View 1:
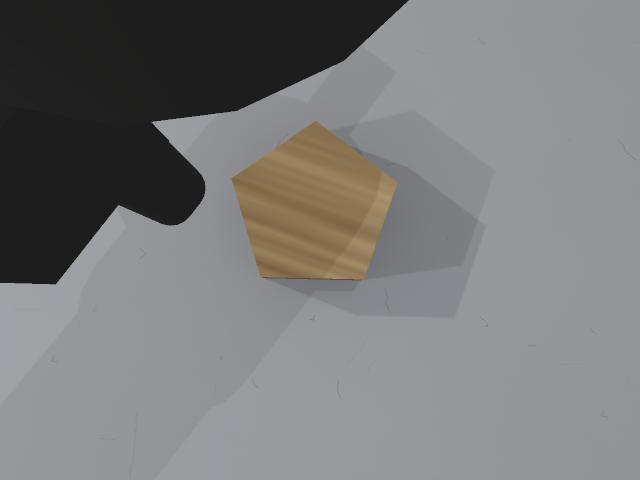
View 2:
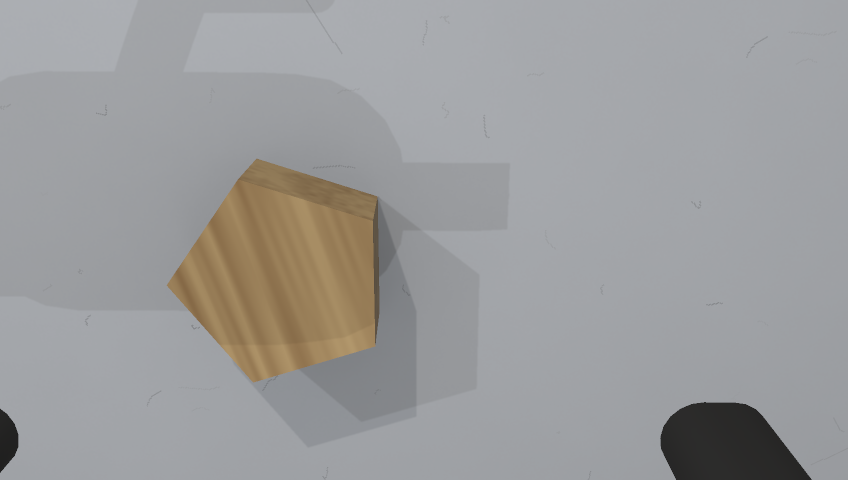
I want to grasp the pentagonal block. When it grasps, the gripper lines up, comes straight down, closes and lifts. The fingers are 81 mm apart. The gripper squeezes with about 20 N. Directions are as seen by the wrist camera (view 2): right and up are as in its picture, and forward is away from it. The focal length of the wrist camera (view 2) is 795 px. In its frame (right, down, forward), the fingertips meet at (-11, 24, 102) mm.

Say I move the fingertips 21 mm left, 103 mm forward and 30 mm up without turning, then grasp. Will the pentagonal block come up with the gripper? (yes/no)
yes

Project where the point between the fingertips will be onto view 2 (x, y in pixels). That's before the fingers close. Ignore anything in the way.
(301, 218)

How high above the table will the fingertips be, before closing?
9 mm

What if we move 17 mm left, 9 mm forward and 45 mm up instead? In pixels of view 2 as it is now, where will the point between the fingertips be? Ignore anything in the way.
(226, 91)

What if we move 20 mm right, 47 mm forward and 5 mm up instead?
(471, 341)

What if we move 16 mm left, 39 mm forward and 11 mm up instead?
(272, 313)

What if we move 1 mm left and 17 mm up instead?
(332, 295)
